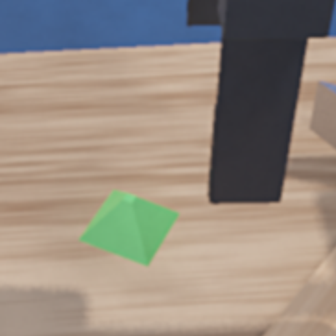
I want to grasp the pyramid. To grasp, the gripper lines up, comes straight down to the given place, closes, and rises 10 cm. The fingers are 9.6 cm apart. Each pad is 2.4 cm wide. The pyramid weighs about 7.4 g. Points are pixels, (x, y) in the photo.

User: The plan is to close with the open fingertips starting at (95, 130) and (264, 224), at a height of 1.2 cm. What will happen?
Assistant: The fingers miss it, and close on air.
